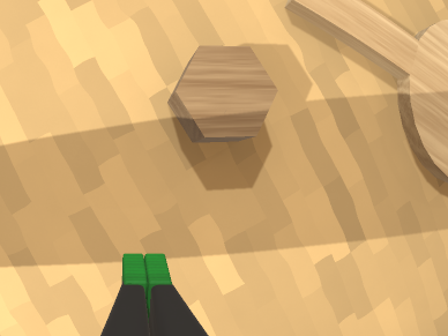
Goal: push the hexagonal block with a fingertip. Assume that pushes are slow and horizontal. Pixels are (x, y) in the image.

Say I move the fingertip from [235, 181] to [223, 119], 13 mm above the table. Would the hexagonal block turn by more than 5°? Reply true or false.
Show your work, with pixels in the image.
In the image, it goes mostly up.
The center of mass is at [220, 96].
The push's line passes through the center of mass.
Pushing up, through the center of mass, slides it with almost no turn.
Answer: false
